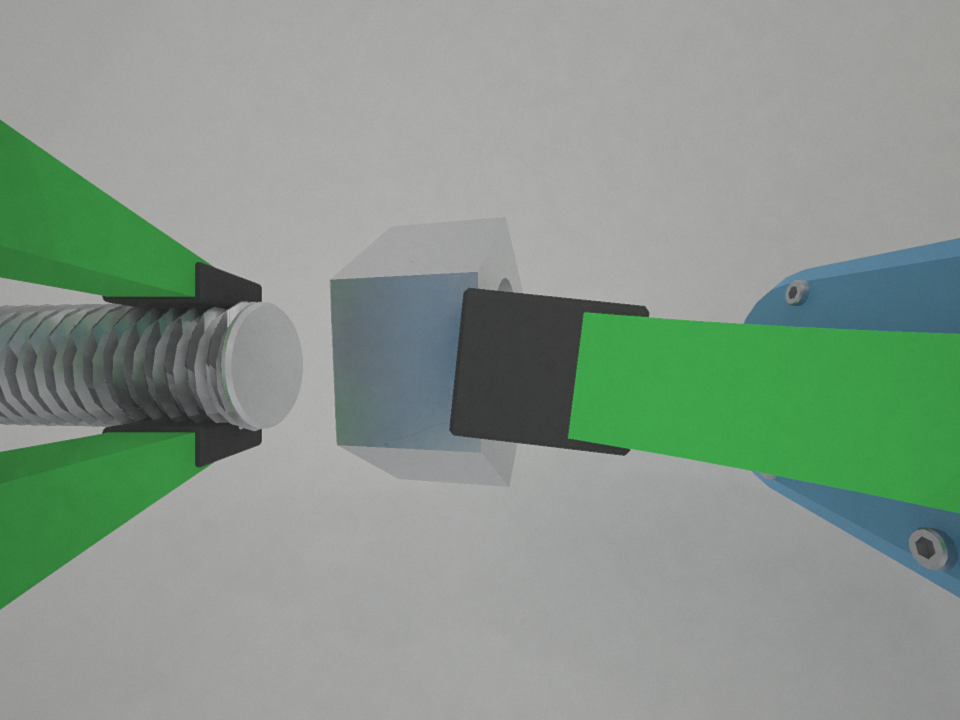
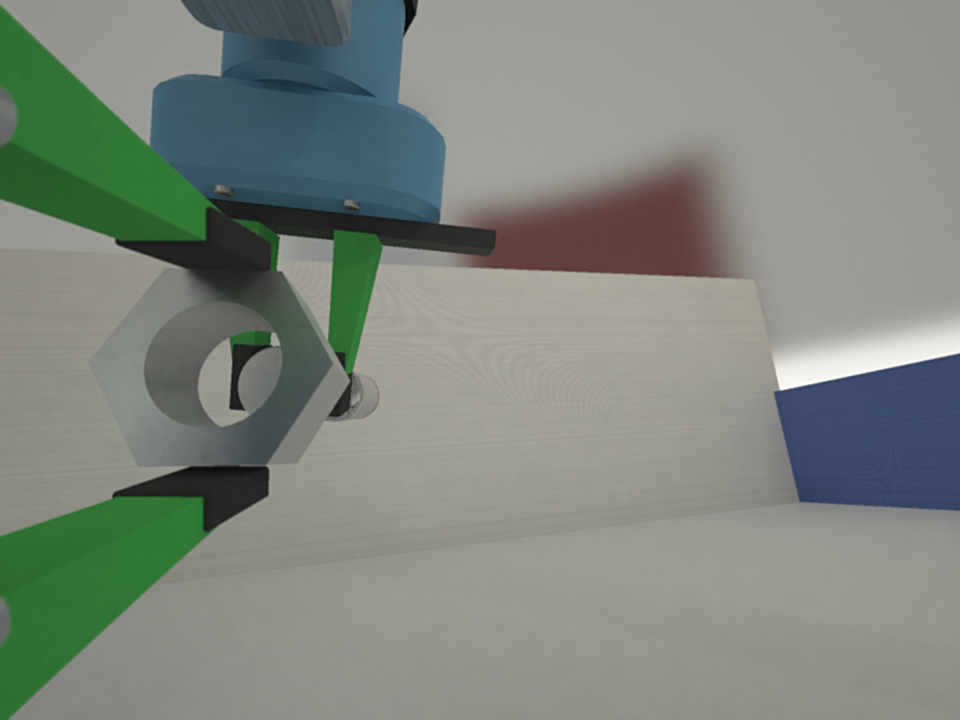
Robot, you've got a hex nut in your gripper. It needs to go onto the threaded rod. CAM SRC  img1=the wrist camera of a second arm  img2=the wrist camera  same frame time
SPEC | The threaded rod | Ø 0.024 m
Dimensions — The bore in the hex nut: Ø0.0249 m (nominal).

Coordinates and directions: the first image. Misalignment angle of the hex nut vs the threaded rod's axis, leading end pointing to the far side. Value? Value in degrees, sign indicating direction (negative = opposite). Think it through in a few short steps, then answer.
If it were straight, the hex nut would be seen about 72° from end-on
It's seen about 65° from end-on
Its rear end leans 72 - 65 = 7° to the near side, so its leading end points to the far side
So: 7

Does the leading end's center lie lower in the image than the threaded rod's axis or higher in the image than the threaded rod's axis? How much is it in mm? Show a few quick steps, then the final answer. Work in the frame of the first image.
Leading end at (393, 355), threaded rod at (271, 365)
Gap along the axis ≈ 23.0 mm
Pushed straight on, it lands at (272, 355)
Its miss has a component of 9.5 px toward the top of the picture
Scale that way ≈ 5.47 px/mm
Offset = 9.5 / 5.47 = 1.7 mm
So: higher, 1.7 mm
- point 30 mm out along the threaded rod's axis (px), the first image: (432, 365)
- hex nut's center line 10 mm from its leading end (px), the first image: (447, 355)
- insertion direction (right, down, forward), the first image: [-0.99, 0.00, 0.14]
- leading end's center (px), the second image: (254, 381)
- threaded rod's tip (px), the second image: (279, 385)
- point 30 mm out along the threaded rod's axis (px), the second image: (233, 378)
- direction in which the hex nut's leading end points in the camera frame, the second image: [-0.11, 0.21, 0.97]
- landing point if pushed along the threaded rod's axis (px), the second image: (285, 385)
